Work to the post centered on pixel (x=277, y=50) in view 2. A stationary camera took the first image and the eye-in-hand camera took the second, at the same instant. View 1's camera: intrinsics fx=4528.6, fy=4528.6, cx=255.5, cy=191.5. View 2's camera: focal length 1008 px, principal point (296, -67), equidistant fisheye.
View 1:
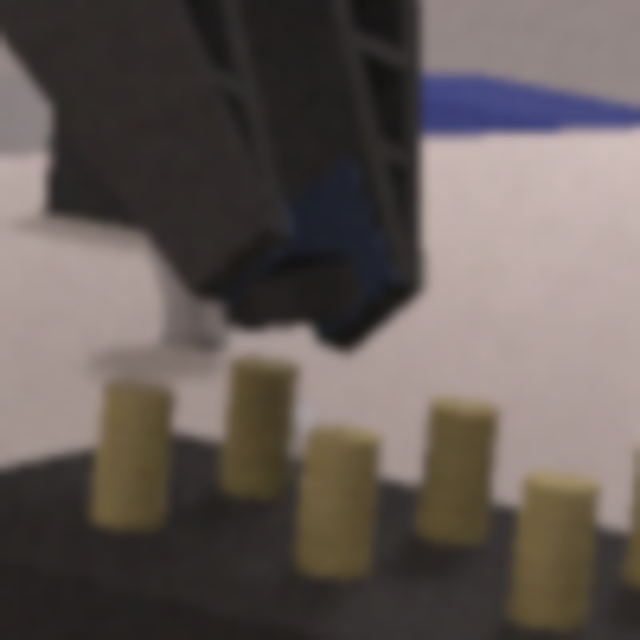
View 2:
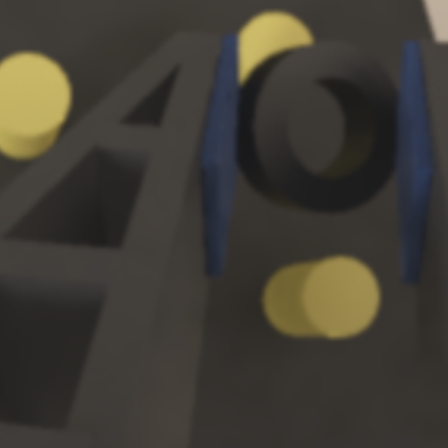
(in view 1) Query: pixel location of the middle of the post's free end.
(345, 433)

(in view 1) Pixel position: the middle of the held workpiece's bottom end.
(292, 315)

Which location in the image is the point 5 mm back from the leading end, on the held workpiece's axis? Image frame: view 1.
(286, 275)

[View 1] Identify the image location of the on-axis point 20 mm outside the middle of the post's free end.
(361, 268)

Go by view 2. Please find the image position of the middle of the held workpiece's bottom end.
(303, 128)

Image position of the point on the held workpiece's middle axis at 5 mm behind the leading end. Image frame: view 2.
(327, 127)

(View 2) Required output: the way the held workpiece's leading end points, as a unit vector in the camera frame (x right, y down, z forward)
[-0.46, 0.18, 0.87]

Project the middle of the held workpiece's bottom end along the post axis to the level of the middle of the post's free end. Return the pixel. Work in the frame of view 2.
(271, 147)

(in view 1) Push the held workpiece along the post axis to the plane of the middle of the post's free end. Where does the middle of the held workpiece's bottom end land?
(282, 413)

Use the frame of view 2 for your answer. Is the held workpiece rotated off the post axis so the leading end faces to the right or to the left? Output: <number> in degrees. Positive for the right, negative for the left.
-11

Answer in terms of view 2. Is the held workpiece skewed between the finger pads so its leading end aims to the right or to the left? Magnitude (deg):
Left, 29°

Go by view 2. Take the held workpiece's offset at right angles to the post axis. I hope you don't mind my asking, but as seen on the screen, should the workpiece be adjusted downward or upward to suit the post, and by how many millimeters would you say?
Upward, 12 mm

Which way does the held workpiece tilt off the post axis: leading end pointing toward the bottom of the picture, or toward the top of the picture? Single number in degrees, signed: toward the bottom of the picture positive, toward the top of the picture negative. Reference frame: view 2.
-9

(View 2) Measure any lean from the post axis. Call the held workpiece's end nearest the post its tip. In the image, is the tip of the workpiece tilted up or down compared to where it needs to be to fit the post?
up
